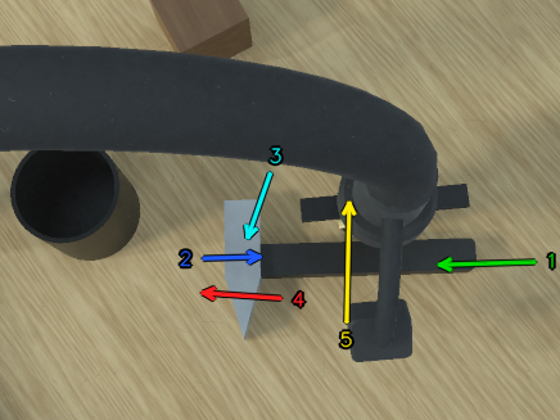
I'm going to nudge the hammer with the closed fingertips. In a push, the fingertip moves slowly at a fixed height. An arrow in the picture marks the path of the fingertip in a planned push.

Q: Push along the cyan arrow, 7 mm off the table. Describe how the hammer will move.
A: It slides, and turns counterclockwise by about 15° (seen from above).
